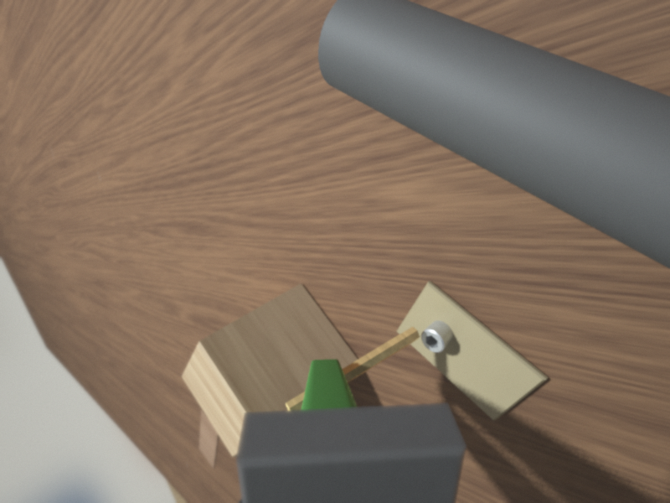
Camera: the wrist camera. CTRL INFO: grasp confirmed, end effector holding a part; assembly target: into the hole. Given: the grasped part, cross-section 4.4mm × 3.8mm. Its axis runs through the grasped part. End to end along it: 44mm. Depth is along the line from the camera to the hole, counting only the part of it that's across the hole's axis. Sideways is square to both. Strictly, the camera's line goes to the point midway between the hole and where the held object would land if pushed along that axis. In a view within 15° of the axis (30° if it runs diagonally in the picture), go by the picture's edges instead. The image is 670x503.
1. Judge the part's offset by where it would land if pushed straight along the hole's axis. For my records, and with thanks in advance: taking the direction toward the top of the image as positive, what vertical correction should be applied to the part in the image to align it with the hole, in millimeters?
-5.2 mm

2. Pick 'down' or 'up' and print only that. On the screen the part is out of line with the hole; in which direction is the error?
up

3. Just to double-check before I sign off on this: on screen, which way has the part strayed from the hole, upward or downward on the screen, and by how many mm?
Upward, 5.2 mm

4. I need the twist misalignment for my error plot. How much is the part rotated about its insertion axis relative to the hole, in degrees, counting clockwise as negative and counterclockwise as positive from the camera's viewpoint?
24°

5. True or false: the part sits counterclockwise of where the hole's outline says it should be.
True.

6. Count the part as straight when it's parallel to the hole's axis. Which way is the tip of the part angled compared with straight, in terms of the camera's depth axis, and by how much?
Toward the camera, 20°

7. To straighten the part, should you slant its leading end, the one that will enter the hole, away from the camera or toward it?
away
